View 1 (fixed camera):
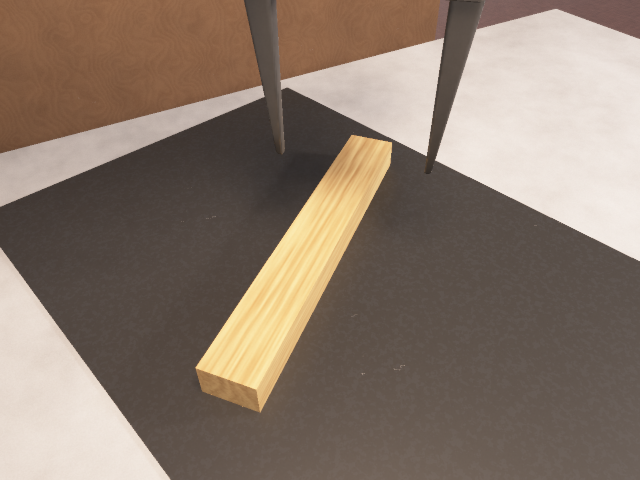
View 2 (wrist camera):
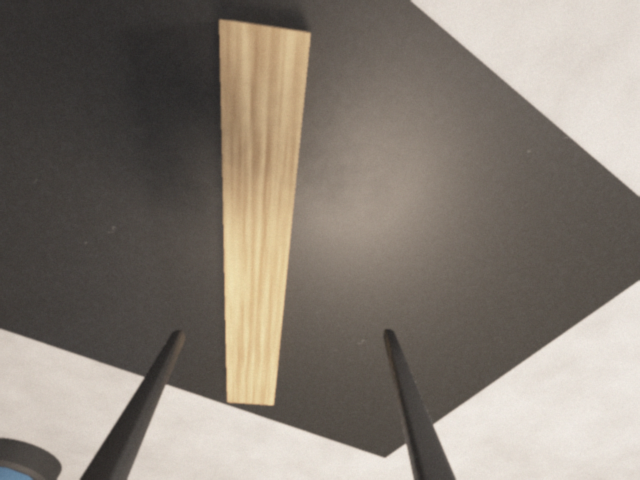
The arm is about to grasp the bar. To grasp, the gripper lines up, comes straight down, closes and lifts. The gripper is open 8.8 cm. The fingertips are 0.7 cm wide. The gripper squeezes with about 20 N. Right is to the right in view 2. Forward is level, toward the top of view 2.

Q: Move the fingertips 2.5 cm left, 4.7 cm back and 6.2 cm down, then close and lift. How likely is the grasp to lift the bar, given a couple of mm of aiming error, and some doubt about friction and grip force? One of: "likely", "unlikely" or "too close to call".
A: likely

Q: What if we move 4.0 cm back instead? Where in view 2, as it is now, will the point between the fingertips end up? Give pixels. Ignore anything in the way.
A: (288, 389)

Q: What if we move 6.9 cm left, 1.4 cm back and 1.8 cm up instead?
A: (116, 391)

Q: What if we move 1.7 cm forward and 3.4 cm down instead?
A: (287, 257)

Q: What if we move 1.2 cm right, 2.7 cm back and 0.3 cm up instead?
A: (312, 377)

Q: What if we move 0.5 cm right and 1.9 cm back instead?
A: (296, 362)

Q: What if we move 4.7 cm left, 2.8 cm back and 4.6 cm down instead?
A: (214, 308)

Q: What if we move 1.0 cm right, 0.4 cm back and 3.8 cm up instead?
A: (303, 423)
